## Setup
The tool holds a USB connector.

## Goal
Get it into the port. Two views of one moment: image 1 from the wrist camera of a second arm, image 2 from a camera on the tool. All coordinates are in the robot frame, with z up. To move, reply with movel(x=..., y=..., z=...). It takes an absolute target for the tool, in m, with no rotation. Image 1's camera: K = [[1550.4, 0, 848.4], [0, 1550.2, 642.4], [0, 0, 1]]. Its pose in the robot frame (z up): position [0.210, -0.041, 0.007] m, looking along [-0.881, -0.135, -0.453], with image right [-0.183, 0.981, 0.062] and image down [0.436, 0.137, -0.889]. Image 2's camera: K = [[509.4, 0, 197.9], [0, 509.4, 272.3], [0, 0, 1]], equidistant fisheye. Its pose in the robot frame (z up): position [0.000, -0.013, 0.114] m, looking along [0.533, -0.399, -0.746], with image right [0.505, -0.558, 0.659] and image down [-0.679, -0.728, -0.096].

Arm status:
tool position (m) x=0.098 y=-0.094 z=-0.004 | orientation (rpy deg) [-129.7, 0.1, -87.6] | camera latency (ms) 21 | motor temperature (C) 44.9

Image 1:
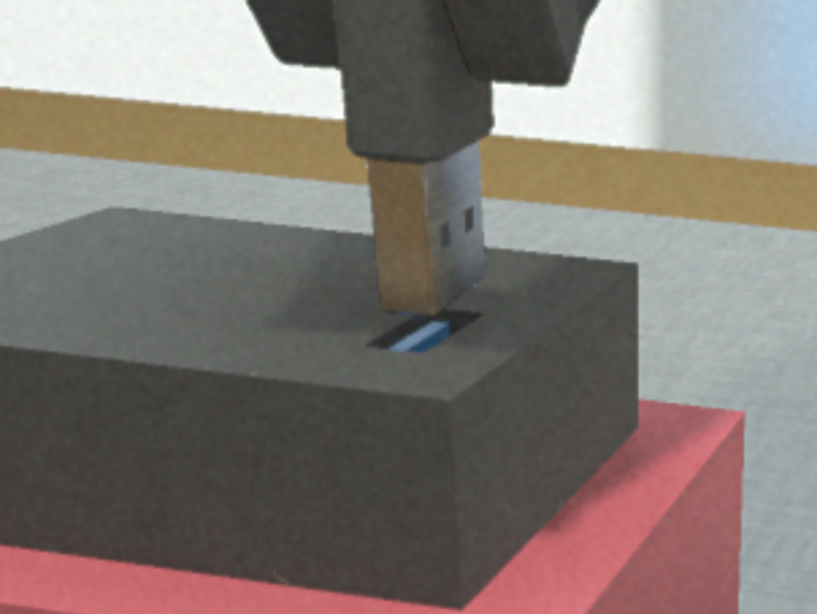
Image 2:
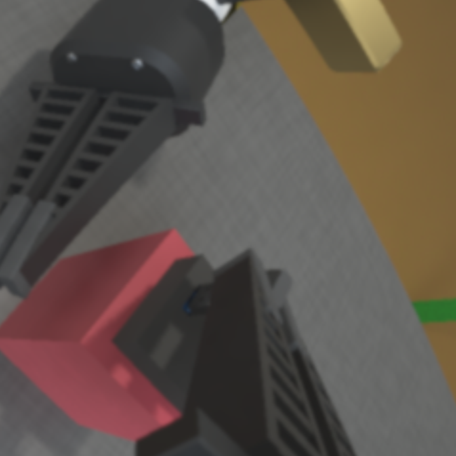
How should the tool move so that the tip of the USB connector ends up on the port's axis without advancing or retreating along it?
movel(x=0.099, y=-0.095, z=-0.004)
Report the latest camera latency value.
21 ms
